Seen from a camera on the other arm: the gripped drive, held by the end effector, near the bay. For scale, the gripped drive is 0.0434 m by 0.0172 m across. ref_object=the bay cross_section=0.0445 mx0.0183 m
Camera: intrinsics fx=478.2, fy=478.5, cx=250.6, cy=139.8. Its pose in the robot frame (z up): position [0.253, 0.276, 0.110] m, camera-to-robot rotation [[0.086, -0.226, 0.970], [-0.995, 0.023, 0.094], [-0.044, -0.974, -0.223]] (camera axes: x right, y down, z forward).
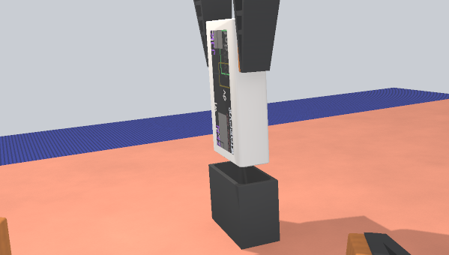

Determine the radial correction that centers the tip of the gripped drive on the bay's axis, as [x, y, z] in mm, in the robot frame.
[0.0, 0.0, 0.0]
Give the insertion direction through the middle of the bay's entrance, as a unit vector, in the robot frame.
[0.00, 0.00, -1.00]
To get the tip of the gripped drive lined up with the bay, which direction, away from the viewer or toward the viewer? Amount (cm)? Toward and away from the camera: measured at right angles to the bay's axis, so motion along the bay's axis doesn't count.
0.0 cm
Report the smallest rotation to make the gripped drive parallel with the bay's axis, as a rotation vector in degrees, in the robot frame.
[0, 0, 0]
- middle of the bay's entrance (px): [240, 171]
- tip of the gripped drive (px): [240, 156]
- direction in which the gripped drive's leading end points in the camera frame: [0.04, 0.97, 0.22]
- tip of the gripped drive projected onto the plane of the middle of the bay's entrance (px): [240, 171]
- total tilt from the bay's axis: 0°
